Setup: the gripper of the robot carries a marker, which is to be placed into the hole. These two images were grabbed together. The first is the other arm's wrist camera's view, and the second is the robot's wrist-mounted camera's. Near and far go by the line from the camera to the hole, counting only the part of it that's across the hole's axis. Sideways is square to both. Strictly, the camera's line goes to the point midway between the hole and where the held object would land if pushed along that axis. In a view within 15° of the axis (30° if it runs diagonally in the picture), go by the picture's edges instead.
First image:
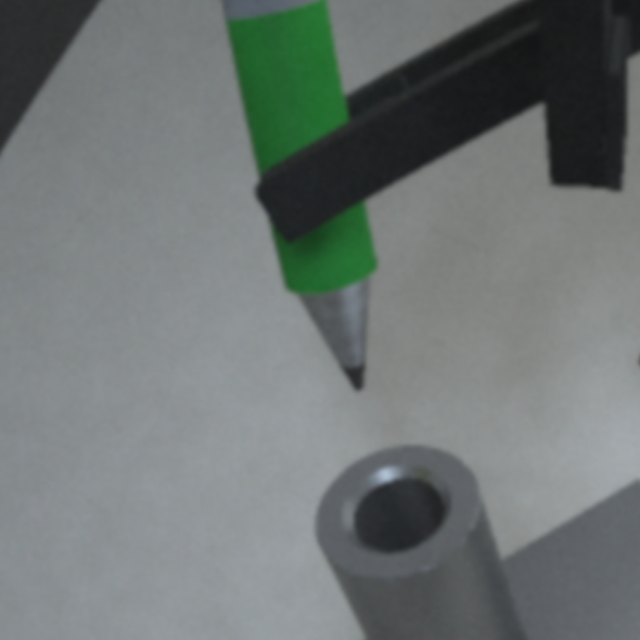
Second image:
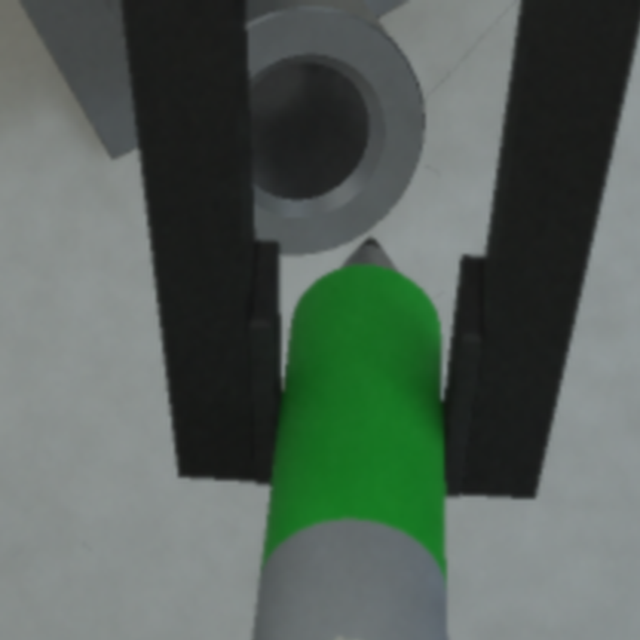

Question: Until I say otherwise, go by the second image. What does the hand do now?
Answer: Tilt the marker's tail end 15° to the right and 10° away from the viewer, pivoting on its leading end. Shift the marker 1.5 mm away from the viewer. Then push it straight in.
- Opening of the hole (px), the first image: (396, 508)
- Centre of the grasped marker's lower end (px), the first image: (359, 389)
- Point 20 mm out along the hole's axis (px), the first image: (370, 442)
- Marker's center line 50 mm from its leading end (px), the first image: (298, 124)
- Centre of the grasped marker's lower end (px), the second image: (370, 243)
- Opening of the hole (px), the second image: (305, 138)
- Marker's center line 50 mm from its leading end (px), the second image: (359, 471)
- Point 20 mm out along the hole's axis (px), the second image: (344, 204)
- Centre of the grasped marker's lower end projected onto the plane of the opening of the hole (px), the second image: (302, 128)
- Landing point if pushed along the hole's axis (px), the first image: (402, 505)
